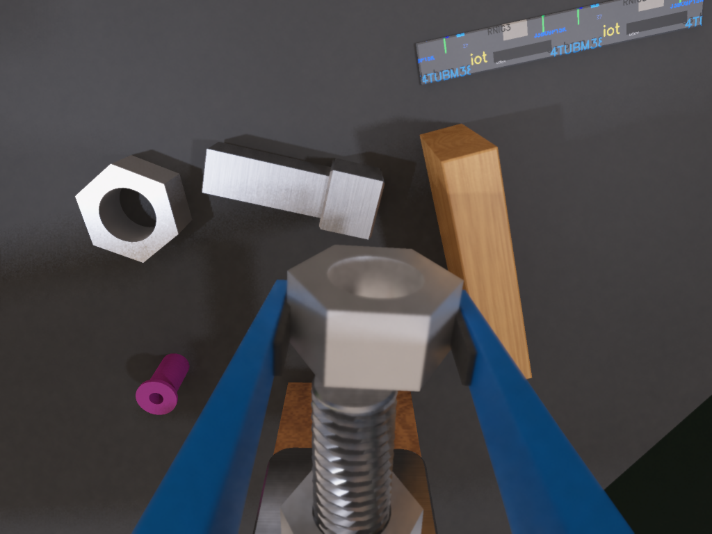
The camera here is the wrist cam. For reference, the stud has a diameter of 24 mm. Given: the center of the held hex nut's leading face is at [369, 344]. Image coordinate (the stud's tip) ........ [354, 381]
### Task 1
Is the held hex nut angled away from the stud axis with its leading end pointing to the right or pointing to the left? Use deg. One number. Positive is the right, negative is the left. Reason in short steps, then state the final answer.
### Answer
Leading end at [369, 344]
20 mm back along its center line: [375, 276]
If it were straight, that would be at [372, 276]
The difference has a component of 3.5 px to the right
At about 3.97 px/mm, that's 3.5 / 3.97 = 0.9 mm
Its back end leans asin(0.9 / 20) = 3° that way, so its leading end points to the left
Final answer: -3

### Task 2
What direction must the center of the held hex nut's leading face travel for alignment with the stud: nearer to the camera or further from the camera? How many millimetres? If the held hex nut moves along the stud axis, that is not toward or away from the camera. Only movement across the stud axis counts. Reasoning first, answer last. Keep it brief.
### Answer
Leading end at [369, 344], stud at [354, 381]
Gap along the axis ≈ 10.0 mm
Pushed straight on, it lands at [368, 375]
Its miss has a component of 6.6 px further from the camera
Scale that way ≈ 2.2 px/mm
Offset = 6.6 / 2.2 = 3.0 mm
Final answer: 3.0 mm nearer

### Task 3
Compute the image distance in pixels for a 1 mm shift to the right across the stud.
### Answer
3.7

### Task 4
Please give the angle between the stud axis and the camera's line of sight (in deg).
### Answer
54

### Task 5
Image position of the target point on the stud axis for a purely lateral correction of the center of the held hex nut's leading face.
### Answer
[354, 349]
